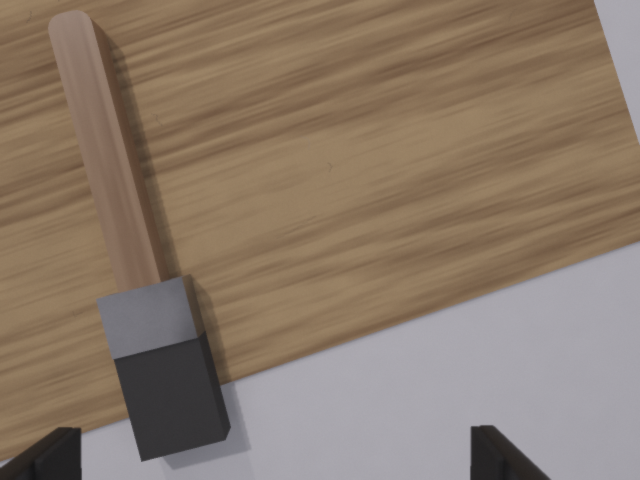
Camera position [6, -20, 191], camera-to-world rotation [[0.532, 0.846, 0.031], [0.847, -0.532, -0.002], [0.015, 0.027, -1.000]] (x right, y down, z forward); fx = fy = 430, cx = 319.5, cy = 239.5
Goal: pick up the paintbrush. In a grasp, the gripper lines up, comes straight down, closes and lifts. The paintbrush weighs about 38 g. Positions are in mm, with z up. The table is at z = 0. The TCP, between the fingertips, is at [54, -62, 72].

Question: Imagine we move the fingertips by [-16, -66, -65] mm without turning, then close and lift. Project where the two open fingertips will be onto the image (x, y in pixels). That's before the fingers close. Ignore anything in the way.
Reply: [13, 427] and [266, 426]

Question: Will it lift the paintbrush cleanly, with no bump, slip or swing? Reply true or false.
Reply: true

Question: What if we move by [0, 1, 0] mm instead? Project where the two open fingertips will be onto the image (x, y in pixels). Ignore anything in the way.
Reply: [86, 452] and [473, 450]

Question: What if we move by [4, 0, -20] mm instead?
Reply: [123, 434] and [454, 432]

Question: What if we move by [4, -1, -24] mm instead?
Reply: [126, 430] and [447, 428]

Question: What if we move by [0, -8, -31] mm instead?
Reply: [111, 421] and [419, 420]

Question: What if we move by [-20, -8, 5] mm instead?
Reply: [6, 419] and [413, 418]
